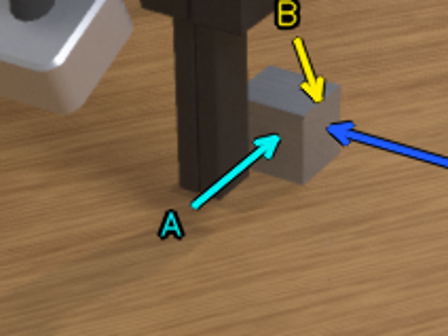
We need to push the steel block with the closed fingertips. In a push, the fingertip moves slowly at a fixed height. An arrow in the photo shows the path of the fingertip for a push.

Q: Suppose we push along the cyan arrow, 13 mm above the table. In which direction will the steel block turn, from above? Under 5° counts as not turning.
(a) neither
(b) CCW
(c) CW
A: a
